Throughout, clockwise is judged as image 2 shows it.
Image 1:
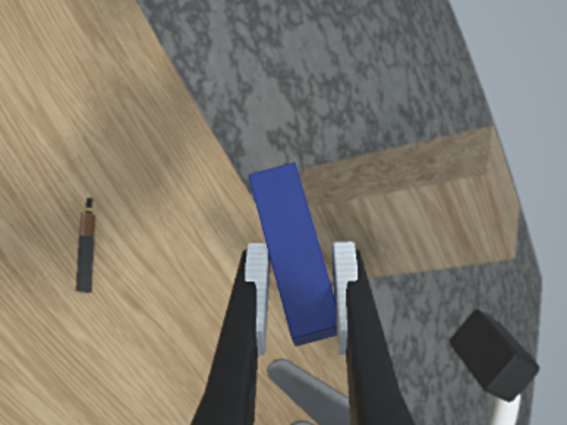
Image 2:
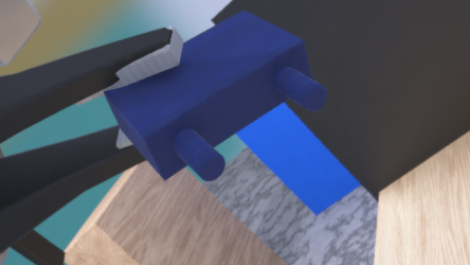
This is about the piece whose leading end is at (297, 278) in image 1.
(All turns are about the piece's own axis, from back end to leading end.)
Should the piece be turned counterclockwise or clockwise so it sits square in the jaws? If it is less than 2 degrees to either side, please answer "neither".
Counterclockwise
